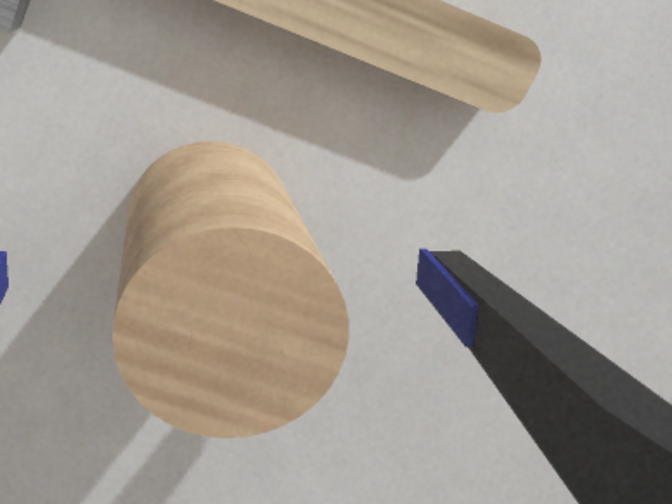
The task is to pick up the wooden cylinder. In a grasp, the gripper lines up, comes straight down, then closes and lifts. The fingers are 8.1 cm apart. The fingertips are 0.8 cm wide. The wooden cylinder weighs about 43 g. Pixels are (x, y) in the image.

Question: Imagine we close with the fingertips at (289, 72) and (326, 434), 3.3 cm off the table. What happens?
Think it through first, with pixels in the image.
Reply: Way in: clear.
The fingers overlap it by 2.1 cm from their tips.
They meet a corner or a slope.
That's too steep for friction to hold.
Answer: It slips out as the fingers close.
